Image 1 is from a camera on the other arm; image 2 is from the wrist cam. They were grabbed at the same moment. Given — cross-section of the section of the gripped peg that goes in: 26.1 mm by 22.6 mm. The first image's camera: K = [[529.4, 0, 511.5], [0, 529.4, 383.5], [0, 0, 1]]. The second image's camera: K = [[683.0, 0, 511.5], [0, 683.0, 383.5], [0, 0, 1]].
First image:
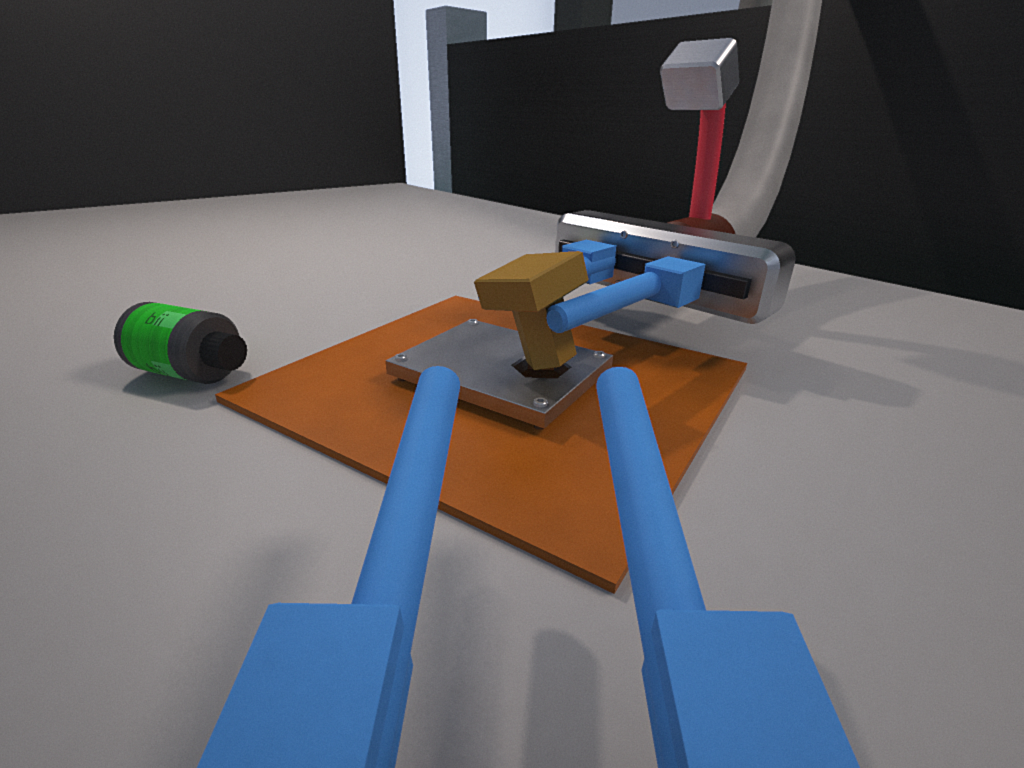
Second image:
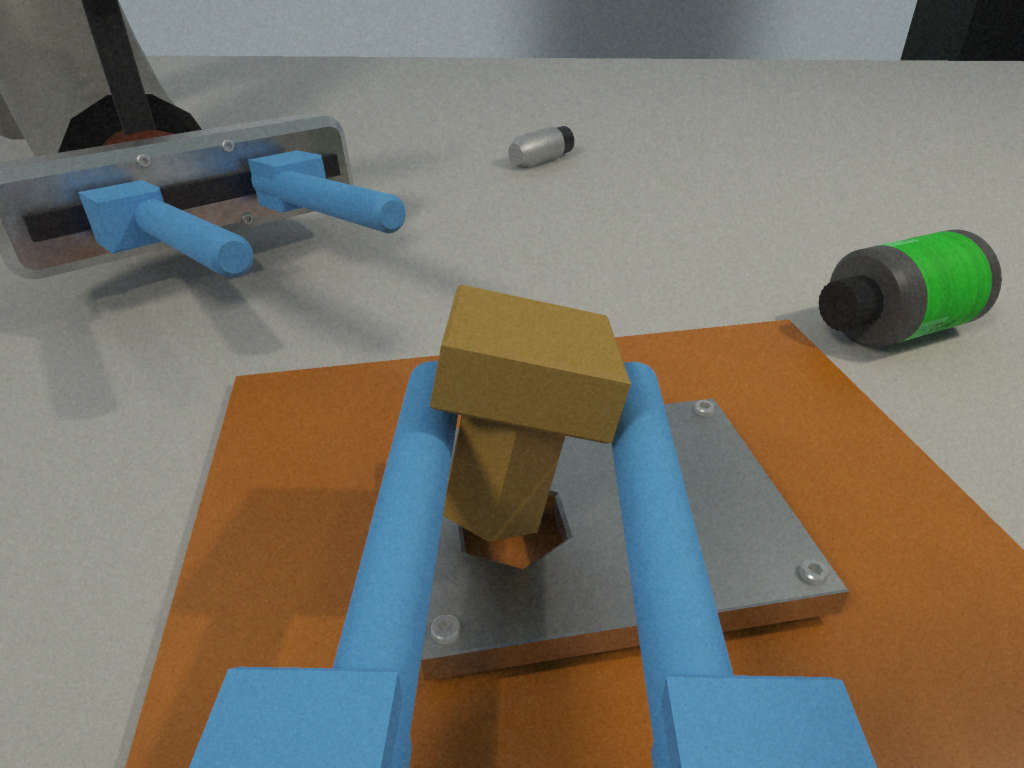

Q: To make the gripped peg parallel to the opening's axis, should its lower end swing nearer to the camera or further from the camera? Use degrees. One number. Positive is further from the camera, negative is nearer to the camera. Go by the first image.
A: 1
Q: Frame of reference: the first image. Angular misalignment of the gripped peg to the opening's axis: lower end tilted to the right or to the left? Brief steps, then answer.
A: Lower end at (551, 358)
30 mm back along its center line: (536, 302)
If it were straight, that would be at (554, 300)
The difference has a component of 17.9 px to the left
At about 2.13 px/mm, that's 17.9 / 2.13 = 8.4 mm
Its top leans asin(8.4 / 30) = 16° that way, so its lower end points to the right
Final answer: right
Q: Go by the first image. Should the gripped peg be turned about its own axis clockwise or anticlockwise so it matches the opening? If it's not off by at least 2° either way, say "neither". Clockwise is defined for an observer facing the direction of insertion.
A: anticlockwise
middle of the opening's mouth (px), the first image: (541, 366)
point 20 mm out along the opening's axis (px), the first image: (542, 329)
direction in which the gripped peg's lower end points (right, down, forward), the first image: [0.26, 0.87, 0.42]
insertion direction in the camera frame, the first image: [-0.02, 0.89, 0.46]
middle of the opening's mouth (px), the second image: (512, 521)
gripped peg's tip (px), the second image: (490, 509)
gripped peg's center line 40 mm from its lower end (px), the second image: (527, 360)
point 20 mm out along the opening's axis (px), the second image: (511, 459)
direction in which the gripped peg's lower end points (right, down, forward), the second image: [-0.21, 0.88, 0.42]
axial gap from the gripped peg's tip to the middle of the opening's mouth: 5.3 mm
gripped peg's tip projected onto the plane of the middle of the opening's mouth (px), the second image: (491, 525)
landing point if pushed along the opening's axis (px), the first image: (550, 368)
